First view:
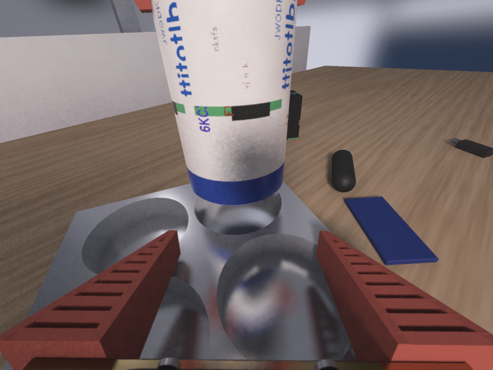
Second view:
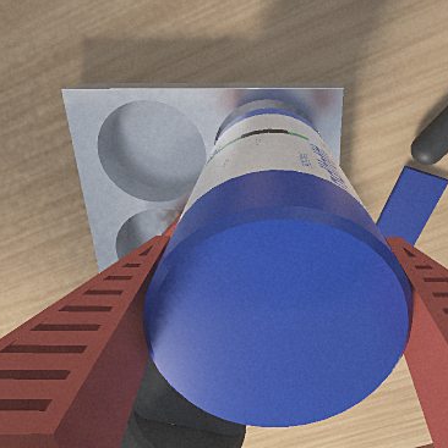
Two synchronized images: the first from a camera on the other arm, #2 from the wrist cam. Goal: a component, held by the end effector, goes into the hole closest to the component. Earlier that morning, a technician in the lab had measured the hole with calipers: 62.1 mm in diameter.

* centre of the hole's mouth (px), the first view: [237, 200]
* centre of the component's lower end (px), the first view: [237, 178]
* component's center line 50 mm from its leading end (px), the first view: [231, 98]
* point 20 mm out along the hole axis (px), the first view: [235, 177]
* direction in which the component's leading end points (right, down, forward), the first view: [0.03, 0.83, 0.55]
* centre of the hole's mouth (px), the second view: [268, 153]
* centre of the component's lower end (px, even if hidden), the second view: [269, 164]
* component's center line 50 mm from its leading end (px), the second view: [272, 206]
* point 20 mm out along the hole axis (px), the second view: [267, 166]
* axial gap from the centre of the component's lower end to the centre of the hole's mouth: 18 mm
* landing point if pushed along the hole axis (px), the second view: [270, 152]
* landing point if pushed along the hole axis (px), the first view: [239, 199]
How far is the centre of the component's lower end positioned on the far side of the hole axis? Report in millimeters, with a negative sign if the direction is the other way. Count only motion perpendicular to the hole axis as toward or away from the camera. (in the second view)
0
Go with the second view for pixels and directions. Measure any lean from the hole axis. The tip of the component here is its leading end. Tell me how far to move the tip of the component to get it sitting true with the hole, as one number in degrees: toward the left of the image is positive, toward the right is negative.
-2°
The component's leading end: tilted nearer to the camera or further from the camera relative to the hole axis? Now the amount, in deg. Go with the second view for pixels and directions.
further, 2 degrees
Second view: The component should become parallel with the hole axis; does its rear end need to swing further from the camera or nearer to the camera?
further
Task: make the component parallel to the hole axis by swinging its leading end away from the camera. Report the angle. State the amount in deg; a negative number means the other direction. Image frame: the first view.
3
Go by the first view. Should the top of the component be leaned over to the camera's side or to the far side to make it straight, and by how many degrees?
To the camera's side, 3 degrees.
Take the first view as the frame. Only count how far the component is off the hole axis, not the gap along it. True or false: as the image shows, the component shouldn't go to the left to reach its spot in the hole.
False
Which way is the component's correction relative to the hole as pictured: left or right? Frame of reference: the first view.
Left
